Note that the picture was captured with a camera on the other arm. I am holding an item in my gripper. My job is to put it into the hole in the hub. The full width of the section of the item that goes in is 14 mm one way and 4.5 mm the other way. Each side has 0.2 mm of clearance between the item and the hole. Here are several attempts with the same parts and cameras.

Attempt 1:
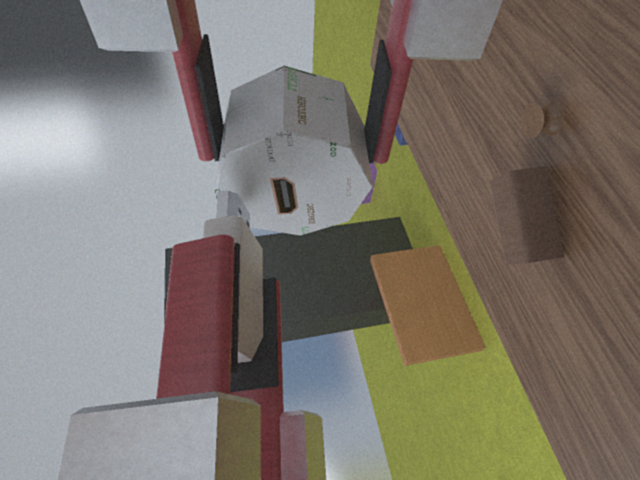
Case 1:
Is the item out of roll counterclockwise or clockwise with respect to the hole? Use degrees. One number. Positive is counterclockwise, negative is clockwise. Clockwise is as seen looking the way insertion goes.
+6.5
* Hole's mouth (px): (285, 196)
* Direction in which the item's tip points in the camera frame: [-0.07, -0.88, 0.47]

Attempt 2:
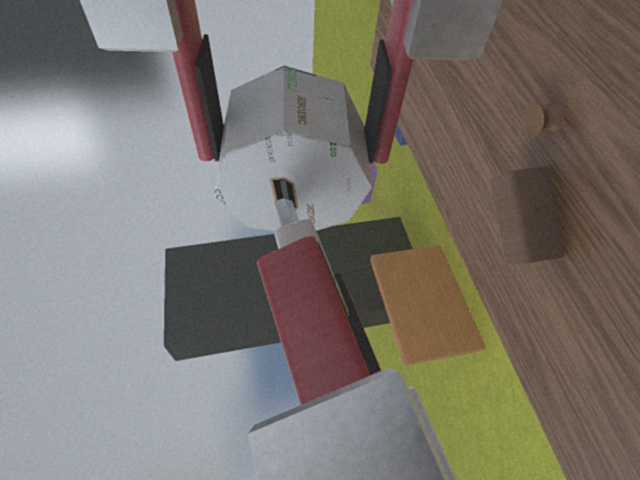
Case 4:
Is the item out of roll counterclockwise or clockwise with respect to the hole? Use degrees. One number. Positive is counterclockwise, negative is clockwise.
+0.4
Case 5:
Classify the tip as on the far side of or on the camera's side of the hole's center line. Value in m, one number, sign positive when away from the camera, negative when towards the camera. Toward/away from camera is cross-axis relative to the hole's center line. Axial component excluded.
+0.0017
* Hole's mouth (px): (285, 196)
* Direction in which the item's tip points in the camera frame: [-0.33, -0.82, 0.46]

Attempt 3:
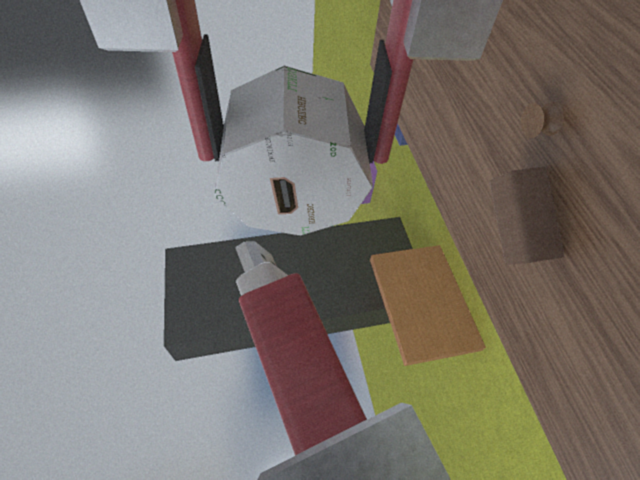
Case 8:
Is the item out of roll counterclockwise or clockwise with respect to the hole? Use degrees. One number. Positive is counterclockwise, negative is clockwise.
+18.1
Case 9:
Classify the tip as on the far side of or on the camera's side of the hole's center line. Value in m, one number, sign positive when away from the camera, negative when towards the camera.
+0.0065
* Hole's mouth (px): (285, 196)
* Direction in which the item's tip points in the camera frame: [-0.40, -0.78, 0.48]
